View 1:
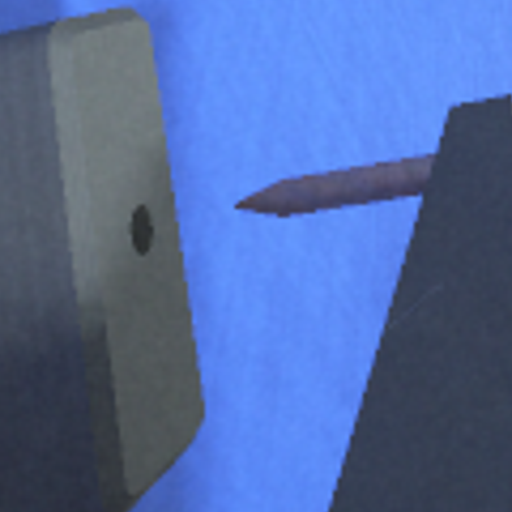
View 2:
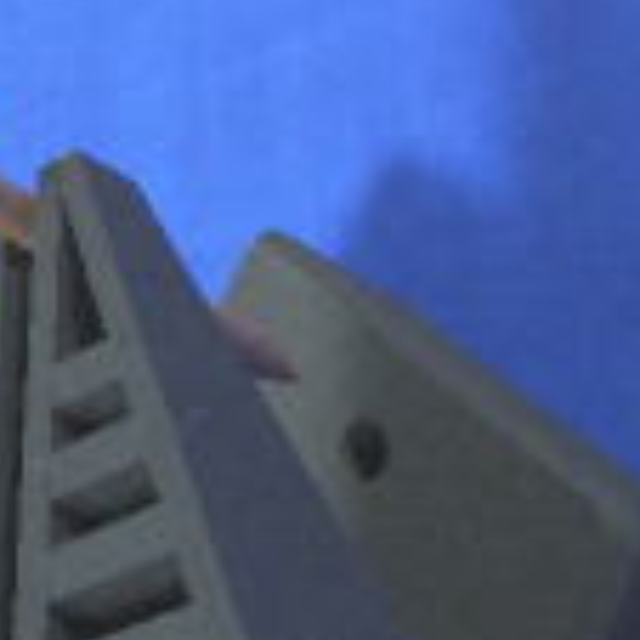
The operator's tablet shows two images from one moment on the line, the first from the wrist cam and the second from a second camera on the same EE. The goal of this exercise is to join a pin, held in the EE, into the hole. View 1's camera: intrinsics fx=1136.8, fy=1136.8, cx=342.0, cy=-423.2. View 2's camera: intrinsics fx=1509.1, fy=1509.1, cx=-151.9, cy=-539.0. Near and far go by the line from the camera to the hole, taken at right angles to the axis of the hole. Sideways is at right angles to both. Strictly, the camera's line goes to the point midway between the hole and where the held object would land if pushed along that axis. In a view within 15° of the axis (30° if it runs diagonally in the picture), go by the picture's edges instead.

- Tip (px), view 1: (235, 206)
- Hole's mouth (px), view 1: (142, 229)
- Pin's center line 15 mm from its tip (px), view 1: (384, 181)
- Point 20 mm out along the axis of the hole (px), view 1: (336, 195)
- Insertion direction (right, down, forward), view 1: [-0.93, 0.29, 0.23]
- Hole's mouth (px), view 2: (364, 449)
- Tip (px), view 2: (298, 379)
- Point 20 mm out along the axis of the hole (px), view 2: (183, 357)
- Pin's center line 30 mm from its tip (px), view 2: (17, 213)
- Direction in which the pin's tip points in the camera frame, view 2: [0.74, 0.58, 0.34]
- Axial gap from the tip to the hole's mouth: 9 mm
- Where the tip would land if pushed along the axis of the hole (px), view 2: (375, 419)
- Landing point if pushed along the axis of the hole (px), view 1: (152, 220)
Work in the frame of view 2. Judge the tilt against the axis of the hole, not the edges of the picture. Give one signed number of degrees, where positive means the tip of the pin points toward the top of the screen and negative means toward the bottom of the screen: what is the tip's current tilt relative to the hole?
-2.0
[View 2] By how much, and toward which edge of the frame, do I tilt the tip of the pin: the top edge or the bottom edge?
2.0° toward the top edge
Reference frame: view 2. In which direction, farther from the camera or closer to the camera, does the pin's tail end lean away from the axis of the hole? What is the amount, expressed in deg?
Closer, 1.2 degrees
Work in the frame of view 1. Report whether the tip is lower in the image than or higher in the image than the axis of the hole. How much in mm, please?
Higher, 1 mm
